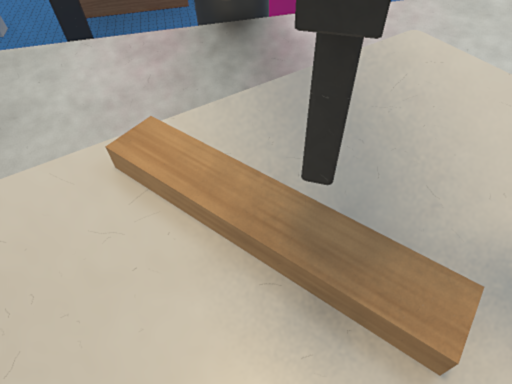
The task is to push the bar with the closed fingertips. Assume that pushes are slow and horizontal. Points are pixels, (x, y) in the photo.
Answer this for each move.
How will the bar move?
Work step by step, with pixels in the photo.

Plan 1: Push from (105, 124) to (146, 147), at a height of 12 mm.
Center of mass: (260, 214)
The line of the push goes through the center of mass.
That leaves almost no lever to turn it.
Answer: It slides along with almost no turn.
